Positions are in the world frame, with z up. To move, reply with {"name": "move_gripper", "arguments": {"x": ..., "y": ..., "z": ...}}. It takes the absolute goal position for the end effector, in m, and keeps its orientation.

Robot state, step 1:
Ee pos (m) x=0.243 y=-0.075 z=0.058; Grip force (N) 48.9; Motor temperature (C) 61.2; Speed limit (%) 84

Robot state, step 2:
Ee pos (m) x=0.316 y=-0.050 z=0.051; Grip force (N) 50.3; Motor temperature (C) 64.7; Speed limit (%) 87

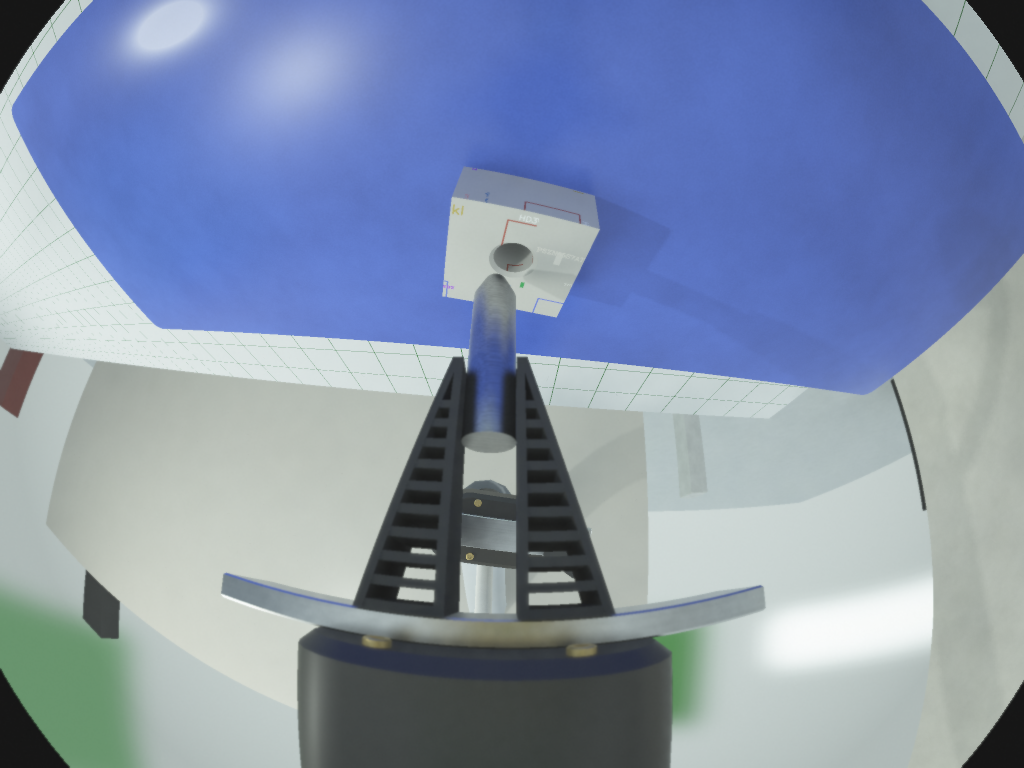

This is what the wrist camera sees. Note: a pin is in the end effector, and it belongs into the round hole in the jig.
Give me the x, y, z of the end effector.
x=0.316 y=-0.050 z=0.051
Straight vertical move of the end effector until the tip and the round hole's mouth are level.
{"name": "move_gripper", "arguments": {"x": 0.316, "y": -0.050, "z": 0.043}}
